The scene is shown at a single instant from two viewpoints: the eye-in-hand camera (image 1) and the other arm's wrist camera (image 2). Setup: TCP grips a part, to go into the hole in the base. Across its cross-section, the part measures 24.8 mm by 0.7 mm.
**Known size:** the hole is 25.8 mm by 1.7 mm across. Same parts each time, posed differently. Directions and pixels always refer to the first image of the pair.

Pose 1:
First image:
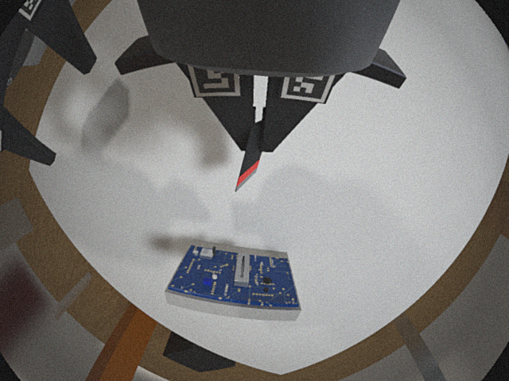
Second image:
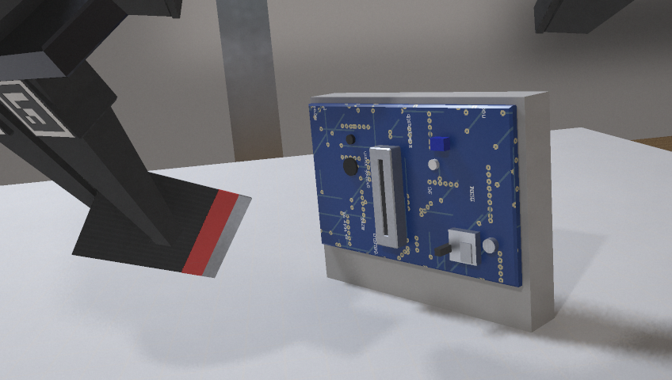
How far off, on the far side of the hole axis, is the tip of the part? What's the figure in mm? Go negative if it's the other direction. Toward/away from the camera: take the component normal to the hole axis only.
-4
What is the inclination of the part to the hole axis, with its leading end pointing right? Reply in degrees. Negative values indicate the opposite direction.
-6.9
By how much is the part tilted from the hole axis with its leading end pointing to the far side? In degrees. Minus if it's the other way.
23.9
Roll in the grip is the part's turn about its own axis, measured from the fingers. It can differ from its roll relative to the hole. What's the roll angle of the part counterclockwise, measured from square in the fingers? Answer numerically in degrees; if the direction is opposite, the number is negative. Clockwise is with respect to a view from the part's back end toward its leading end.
-25.6

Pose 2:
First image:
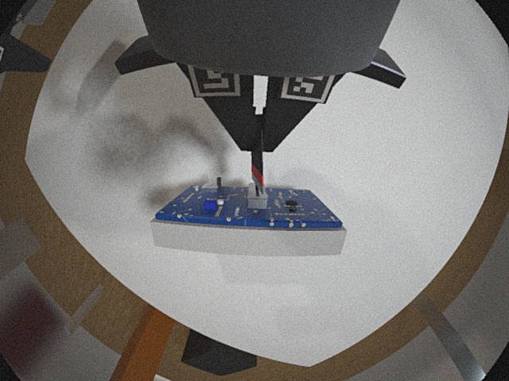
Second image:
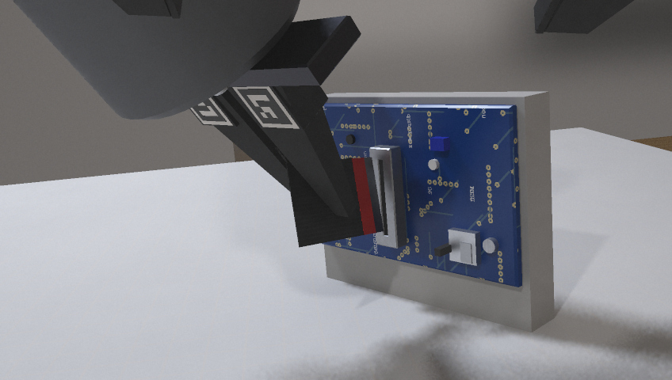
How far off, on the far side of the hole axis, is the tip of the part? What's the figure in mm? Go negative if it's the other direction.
-2
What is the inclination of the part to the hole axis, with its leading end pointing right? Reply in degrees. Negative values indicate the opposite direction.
4.0
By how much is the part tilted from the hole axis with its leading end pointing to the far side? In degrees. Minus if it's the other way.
8.1
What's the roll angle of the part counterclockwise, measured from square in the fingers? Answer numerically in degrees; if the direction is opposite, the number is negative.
13.4

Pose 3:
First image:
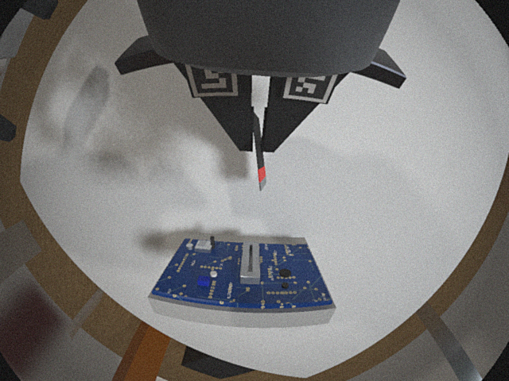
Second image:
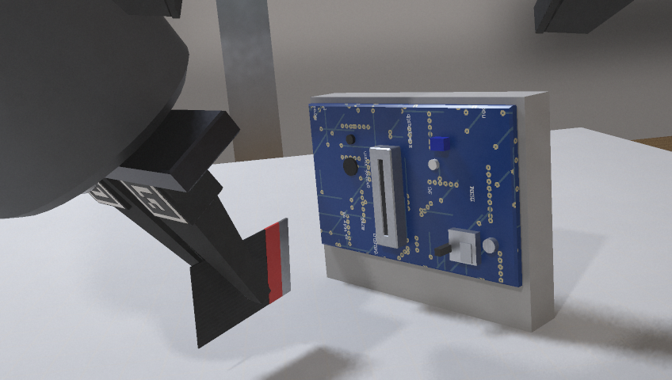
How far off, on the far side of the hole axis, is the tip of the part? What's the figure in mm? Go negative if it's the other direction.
10
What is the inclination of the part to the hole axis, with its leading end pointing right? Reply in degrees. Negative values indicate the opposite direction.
9.0
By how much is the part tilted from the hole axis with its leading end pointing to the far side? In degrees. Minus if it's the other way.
-4.7
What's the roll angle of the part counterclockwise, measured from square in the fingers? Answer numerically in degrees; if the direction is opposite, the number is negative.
-9.8

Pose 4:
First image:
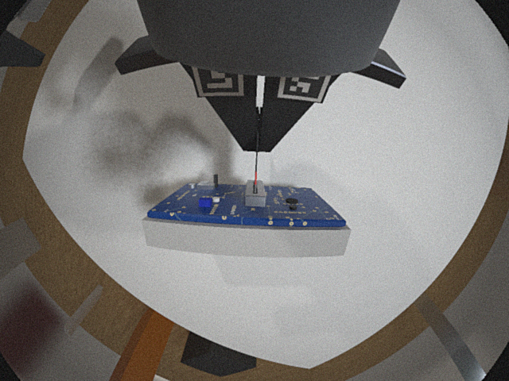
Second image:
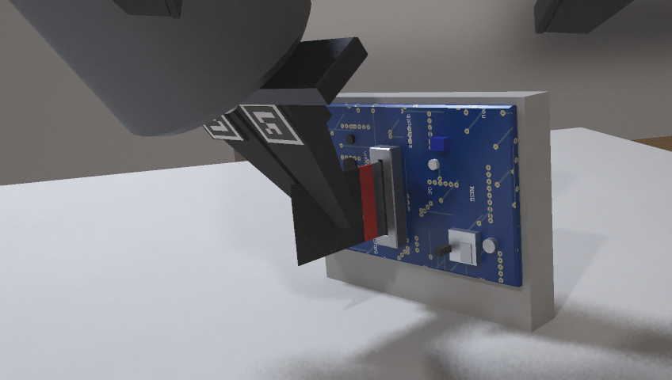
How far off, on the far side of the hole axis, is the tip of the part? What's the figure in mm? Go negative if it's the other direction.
0
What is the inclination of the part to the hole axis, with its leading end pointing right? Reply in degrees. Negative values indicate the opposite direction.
0.0
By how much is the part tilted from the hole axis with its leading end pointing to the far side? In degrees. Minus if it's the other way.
0.0
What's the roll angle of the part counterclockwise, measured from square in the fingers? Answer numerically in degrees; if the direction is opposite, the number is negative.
0.0

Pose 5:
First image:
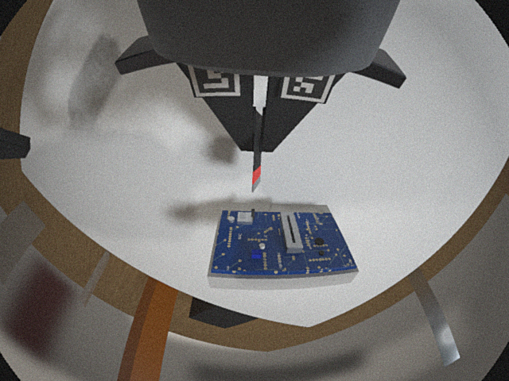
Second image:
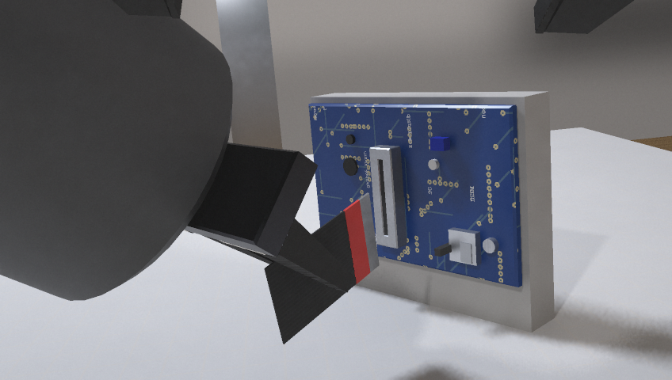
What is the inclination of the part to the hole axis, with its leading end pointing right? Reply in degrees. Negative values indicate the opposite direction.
3.0
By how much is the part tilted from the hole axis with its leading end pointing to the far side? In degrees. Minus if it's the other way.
-15.8
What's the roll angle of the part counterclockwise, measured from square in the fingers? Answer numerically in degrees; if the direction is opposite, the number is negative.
-9.6

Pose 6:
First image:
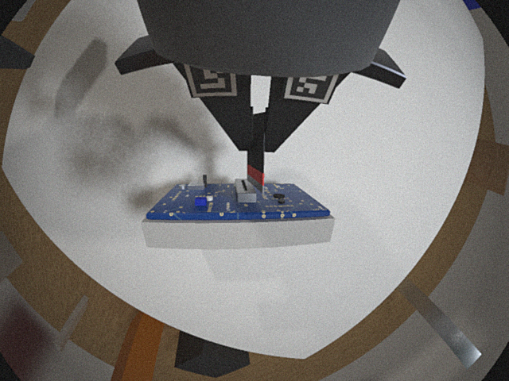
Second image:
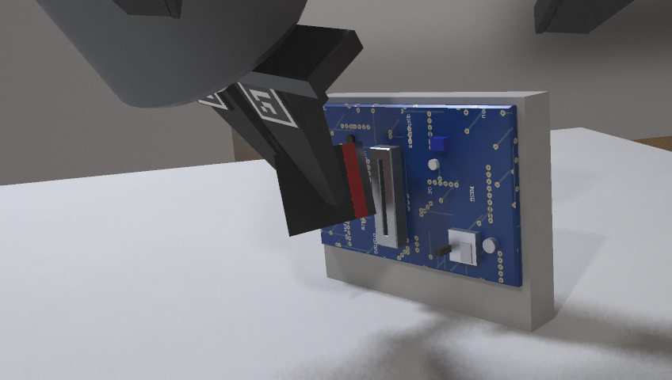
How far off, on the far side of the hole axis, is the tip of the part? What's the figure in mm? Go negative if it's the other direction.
-6
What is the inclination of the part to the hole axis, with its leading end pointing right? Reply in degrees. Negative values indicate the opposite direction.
1.5
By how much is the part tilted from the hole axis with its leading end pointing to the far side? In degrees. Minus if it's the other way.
3.7
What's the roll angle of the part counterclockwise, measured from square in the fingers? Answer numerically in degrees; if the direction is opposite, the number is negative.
20.3
